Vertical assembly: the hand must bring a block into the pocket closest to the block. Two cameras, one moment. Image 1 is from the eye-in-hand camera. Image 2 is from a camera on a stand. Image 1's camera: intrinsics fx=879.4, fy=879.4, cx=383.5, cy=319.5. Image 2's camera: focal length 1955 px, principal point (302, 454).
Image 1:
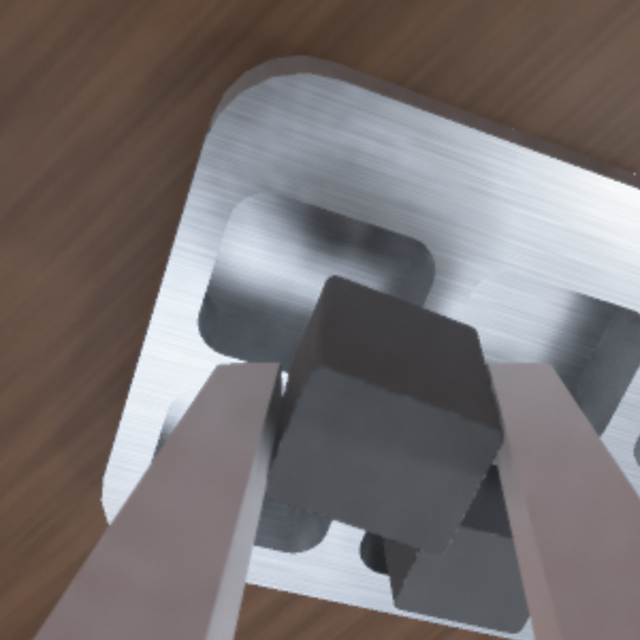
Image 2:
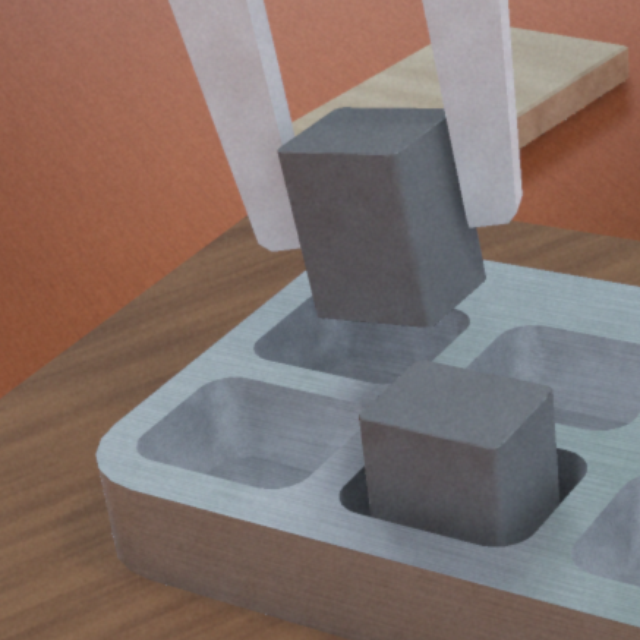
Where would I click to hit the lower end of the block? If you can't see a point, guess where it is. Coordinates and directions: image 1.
(382, 355)

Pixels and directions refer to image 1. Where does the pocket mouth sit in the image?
(316, 297)

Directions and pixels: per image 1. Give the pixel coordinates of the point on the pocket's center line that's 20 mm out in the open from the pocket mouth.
(325, 370)

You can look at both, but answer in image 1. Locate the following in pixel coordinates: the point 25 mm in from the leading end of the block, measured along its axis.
(381, 464)

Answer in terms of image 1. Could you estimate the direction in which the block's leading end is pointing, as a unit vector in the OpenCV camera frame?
[0.00, -0.38, 0.92]

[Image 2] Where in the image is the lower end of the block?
(401, 298)

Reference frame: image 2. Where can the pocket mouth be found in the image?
(361, 334)

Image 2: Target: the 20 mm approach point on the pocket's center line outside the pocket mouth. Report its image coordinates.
(346, 208)

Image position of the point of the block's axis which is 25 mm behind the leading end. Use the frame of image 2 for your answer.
(365, 130)

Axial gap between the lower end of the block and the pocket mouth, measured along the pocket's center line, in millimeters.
8.3 mm

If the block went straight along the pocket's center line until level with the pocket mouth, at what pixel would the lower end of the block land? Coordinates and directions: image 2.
(407, 349)

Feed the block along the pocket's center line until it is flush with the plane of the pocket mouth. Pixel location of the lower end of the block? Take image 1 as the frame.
(374, 327)

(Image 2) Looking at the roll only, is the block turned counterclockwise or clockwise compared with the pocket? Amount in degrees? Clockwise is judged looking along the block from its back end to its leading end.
clockwise, 1.3 degrees

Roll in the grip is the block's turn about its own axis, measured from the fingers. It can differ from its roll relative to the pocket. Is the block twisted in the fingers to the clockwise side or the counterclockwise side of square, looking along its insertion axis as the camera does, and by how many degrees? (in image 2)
the clockwise side, 22.0 degrees

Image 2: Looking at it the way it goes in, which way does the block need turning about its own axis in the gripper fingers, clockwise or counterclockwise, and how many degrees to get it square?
22.0° counterclockwise

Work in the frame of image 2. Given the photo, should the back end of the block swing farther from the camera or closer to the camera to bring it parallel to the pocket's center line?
closer

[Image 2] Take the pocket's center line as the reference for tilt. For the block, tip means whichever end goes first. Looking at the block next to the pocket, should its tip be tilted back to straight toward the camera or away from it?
Its tip should be tilted back away from the camera.

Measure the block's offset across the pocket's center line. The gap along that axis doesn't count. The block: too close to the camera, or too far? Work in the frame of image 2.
Too close

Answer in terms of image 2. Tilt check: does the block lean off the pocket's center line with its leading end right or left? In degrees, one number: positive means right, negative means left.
5.8

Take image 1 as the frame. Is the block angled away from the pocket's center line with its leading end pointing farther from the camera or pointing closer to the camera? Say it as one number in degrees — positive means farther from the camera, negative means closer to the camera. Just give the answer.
3.1

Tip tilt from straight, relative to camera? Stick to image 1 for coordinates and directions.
3.1° away from the camera.
